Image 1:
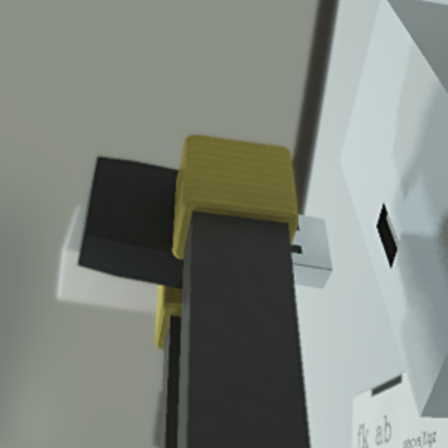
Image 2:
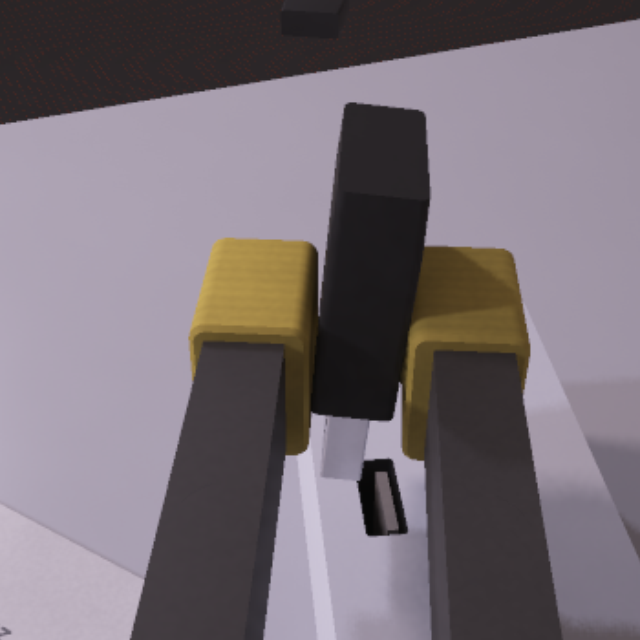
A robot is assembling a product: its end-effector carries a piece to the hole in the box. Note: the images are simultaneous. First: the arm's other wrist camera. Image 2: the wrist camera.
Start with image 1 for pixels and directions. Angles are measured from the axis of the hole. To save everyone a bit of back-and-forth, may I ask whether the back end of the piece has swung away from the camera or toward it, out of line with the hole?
Toward
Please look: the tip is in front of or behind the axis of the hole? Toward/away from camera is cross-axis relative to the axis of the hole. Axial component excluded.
Behind
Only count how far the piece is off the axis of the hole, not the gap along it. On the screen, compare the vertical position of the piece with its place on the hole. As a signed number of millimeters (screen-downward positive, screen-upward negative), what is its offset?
+4.0 mm
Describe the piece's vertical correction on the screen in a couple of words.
Move it up
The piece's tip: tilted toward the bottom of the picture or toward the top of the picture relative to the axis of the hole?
Down
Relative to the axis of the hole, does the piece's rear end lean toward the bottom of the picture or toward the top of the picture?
Up
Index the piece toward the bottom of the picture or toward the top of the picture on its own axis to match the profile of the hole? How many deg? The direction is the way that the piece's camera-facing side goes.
9 degrees up
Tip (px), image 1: x=324, y=253
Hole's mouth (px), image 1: x=387, y=234
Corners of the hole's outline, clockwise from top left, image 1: x=383, y=200, x=399, y=243, x=390, y=270, x=375, y=226
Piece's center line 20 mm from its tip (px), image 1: x=202, y=231
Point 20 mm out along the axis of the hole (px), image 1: x=263, y=220
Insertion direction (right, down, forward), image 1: [0.98, 0.15, 0.12]
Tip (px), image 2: x=342, y=442
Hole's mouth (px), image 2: x=380, y=495
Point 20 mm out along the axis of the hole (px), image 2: x=388, y=367
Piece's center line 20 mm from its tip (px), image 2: x=362, y=303
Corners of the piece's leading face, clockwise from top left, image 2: x=325, y=405, x=362, y=409, x=360, y=482, x=319, y=478
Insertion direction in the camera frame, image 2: [-0.02, 0.81, 0.59]
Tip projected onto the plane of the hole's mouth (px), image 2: x=340, y=498
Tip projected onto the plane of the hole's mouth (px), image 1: x=379, y=258
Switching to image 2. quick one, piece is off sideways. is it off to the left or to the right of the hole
to the left
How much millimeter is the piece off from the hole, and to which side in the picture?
4.8 mm to the left
